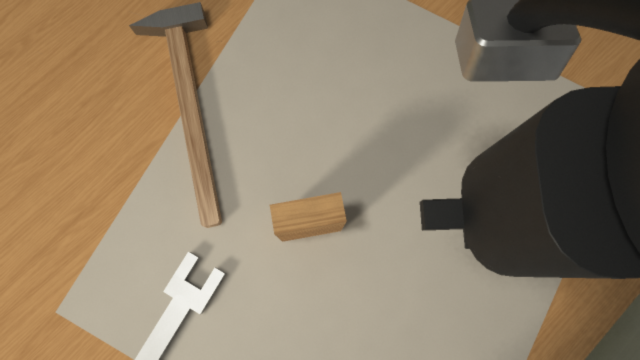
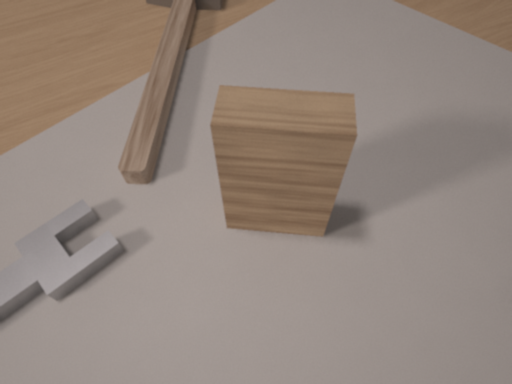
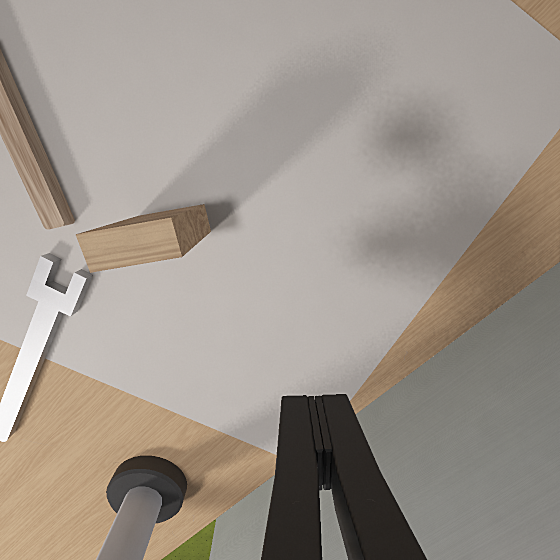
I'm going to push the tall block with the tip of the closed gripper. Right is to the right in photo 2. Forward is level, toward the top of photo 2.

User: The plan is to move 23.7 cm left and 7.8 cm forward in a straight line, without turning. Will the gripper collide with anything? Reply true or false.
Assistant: false
